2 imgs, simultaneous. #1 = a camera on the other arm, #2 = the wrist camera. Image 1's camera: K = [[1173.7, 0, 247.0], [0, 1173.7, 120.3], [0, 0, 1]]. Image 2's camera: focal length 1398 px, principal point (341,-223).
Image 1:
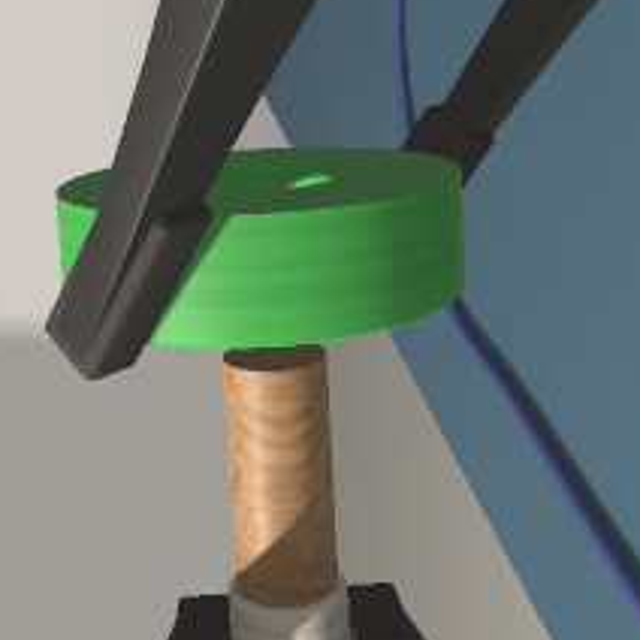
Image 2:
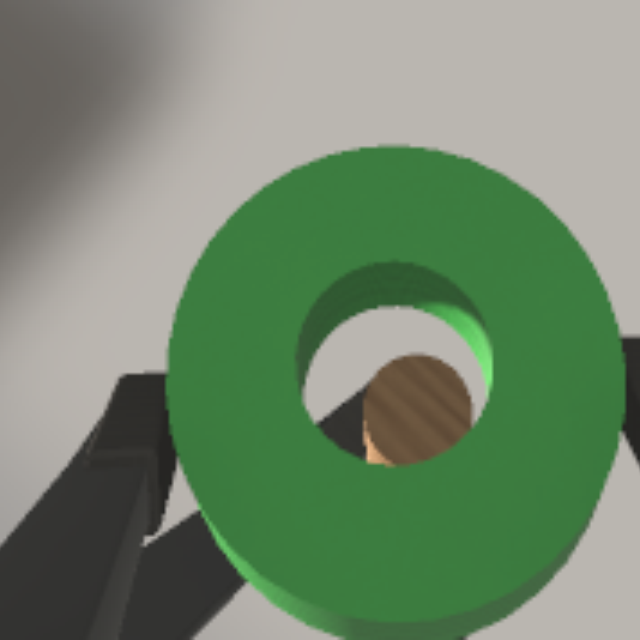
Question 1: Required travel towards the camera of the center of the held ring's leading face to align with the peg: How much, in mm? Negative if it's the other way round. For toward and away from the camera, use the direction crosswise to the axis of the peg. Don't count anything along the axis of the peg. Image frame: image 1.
-2.5
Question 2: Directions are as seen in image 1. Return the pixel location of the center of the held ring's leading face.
(264,288)
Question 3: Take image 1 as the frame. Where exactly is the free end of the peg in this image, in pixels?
(274,354)
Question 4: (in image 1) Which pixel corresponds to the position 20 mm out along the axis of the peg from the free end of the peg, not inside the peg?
(264,172)
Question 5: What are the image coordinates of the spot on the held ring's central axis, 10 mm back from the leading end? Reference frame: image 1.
(258,194)
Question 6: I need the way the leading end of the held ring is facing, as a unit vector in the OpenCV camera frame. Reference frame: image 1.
[0.06, 0.99, 0.11]
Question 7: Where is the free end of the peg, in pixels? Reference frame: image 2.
(417,410)
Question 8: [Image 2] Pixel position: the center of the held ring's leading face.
(395,399)
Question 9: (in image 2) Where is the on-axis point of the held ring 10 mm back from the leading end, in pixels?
(394,365)
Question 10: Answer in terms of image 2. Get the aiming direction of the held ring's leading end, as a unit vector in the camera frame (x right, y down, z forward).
[0.04, 0.65, 0.76]
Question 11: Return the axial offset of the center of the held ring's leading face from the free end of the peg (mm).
8.0 mm
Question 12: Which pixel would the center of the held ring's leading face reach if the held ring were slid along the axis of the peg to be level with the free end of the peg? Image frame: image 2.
(396,423)
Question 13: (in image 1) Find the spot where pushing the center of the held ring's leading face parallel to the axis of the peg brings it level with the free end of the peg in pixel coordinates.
(268,362)
